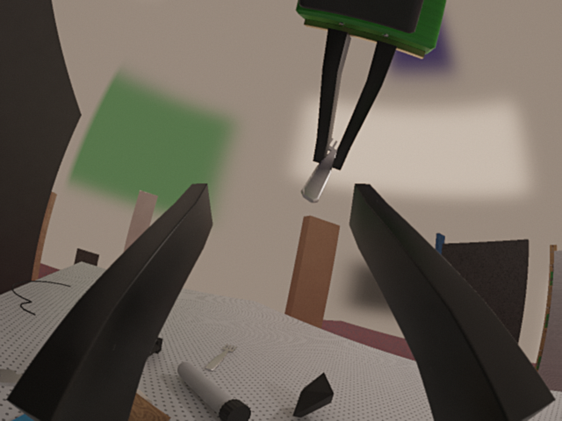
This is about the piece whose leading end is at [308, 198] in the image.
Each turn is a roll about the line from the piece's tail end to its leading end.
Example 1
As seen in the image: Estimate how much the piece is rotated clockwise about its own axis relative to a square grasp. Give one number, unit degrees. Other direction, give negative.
17
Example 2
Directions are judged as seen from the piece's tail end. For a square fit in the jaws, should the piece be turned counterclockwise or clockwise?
clockwise
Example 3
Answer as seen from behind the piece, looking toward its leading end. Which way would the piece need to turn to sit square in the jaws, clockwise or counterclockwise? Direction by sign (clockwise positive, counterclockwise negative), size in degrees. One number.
17
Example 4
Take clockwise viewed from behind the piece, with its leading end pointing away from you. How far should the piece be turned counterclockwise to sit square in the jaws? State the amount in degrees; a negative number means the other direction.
-17
